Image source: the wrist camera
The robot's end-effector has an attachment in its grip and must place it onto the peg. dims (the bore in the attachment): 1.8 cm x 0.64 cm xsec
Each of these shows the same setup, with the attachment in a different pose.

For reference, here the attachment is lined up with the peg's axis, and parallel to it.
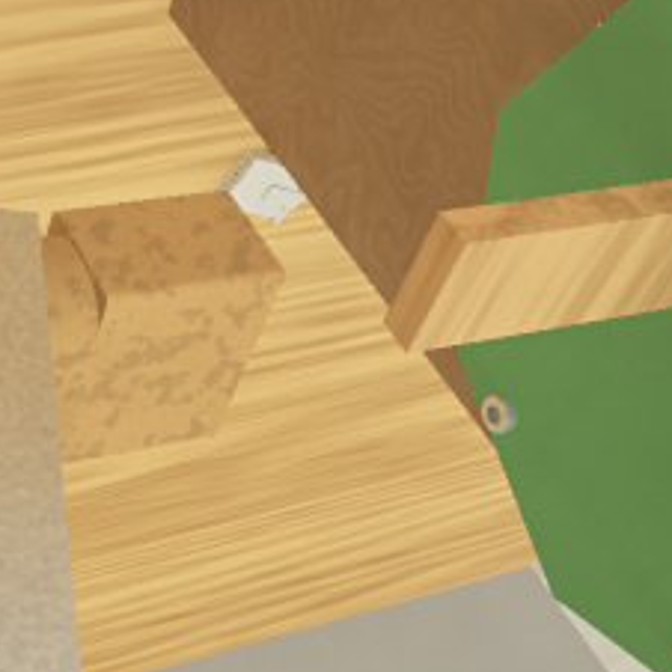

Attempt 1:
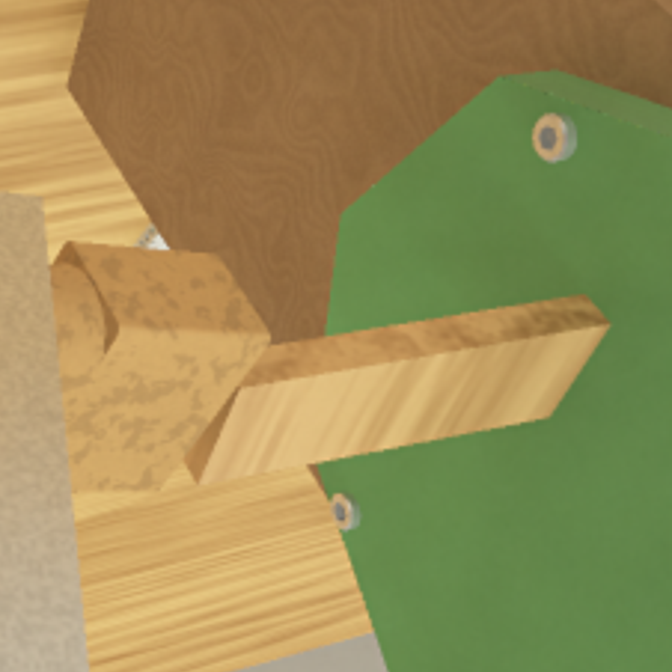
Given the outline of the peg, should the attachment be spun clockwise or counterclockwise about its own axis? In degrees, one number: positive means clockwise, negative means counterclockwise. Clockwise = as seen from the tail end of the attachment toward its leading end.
0
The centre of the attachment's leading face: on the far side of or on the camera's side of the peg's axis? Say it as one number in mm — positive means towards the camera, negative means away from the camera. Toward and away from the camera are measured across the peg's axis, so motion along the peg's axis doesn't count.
5.6
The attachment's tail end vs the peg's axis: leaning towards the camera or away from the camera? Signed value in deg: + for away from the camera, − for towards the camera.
-13

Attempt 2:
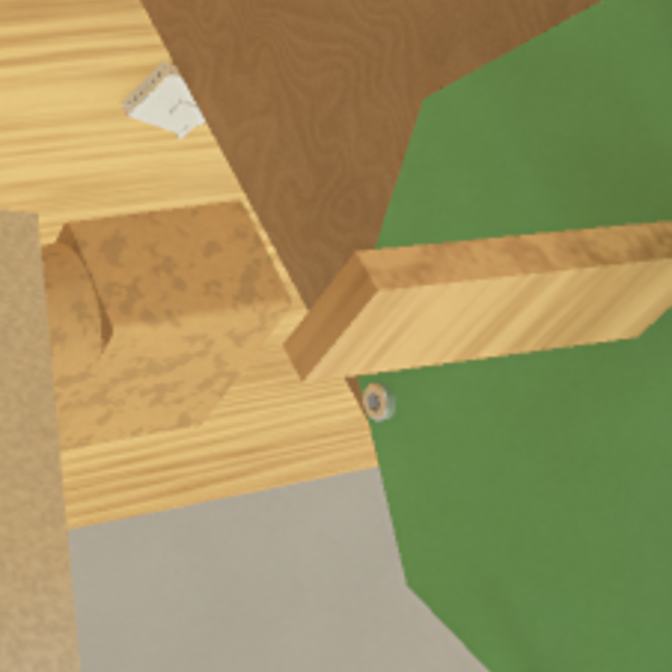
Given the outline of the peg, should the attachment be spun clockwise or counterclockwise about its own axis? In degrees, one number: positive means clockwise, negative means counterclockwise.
-3
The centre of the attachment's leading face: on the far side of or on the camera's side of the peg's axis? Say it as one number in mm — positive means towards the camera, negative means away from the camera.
-0.9
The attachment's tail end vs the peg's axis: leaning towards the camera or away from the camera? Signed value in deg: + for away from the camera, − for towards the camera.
4

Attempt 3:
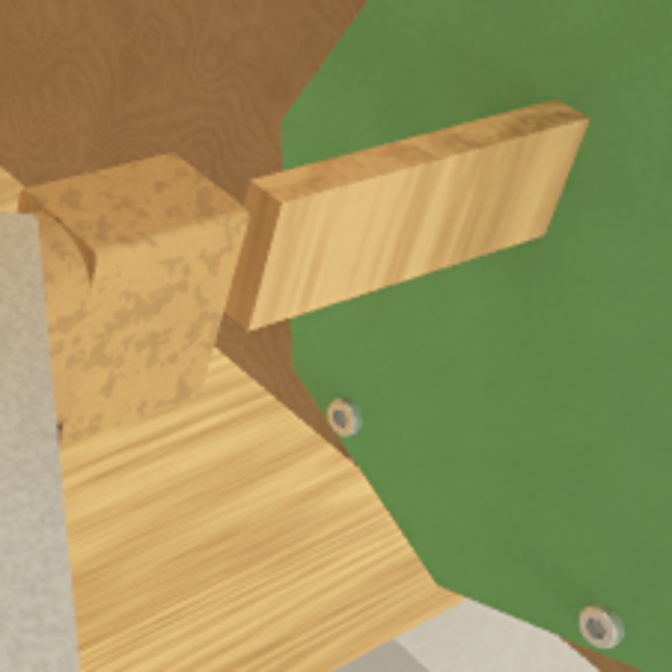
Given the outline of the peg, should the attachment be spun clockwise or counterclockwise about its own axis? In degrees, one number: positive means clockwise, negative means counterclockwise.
-1
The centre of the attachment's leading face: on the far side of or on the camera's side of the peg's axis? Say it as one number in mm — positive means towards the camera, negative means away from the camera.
0.2
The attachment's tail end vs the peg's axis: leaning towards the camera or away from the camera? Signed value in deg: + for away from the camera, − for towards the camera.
0

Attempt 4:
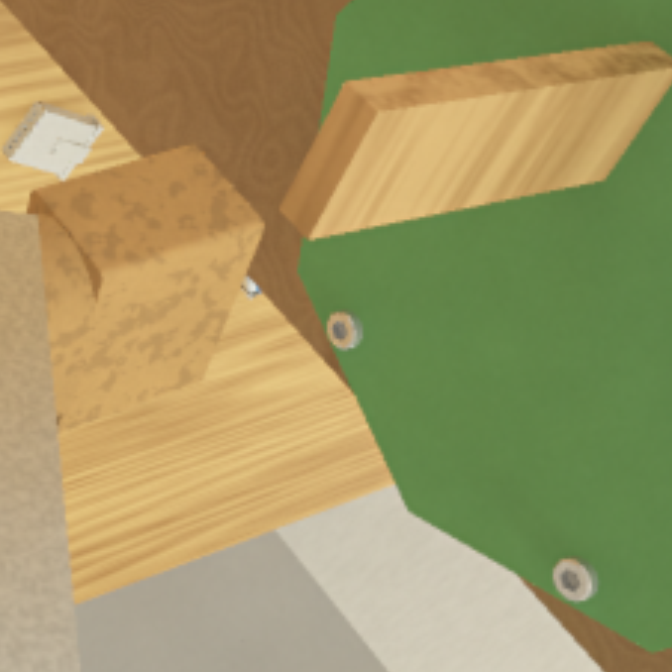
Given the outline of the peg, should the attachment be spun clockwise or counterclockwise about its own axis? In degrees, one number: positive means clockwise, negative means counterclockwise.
-1
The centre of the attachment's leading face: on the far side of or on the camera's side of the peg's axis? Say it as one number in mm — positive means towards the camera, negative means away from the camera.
-10.0
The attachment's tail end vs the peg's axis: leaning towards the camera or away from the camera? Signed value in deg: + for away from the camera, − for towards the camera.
6

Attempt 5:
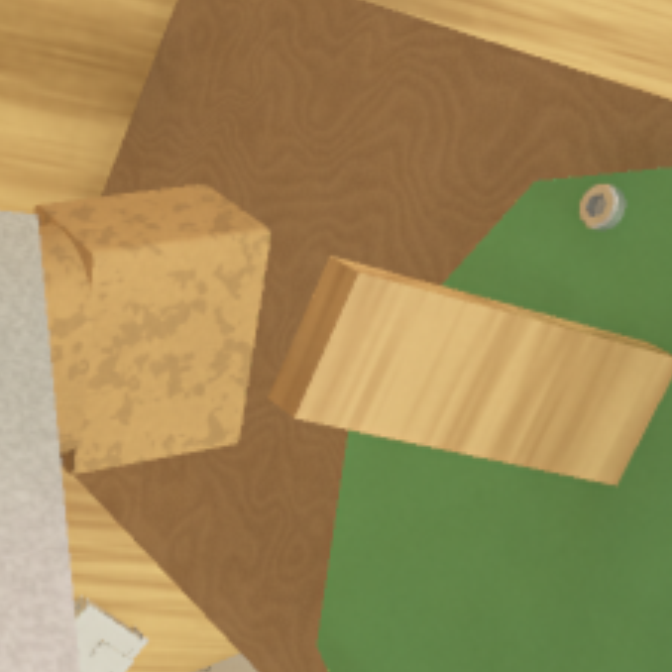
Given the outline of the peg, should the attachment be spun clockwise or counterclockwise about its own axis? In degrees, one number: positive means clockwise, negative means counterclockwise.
-4
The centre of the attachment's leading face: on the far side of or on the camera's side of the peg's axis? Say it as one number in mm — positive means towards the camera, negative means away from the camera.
-2.0
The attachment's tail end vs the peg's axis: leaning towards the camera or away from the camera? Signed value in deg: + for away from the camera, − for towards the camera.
4

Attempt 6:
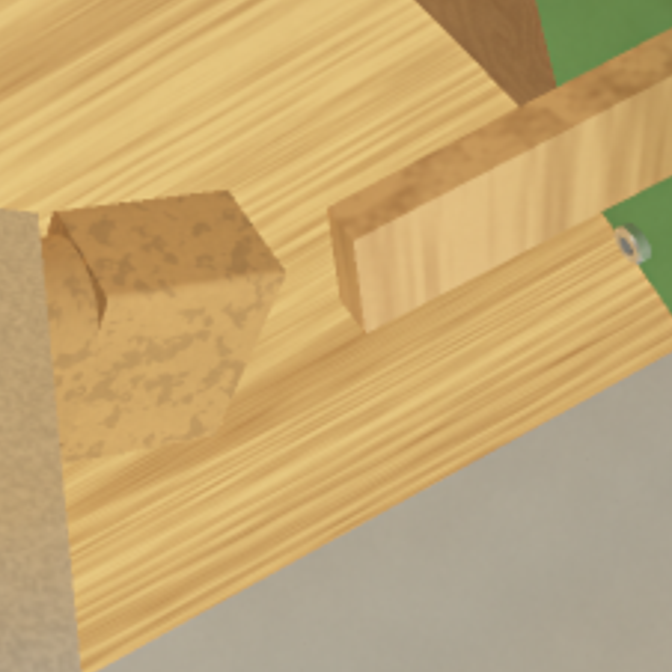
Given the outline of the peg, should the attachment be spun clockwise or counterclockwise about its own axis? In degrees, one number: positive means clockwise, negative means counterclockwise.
0
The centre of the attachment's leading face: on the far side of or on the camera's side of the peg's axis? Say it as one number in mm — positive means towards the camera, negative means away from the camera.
0.7
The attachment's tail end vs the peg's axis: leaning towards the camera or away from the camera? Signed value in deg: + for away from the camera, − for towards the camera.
-23
